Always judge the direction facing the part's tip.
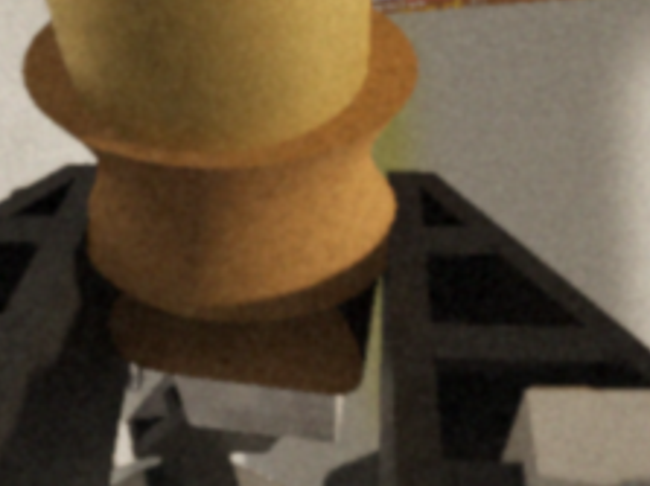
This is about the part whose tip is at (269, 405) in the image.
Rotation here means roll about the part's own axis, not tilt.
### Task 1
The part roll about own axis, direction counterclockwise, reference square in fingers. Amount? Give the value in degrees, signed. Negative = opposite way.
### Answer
6.9
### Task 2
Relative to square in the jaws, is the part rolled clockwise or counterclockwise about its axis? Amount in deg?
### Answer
Counterclockwise, 6.9°
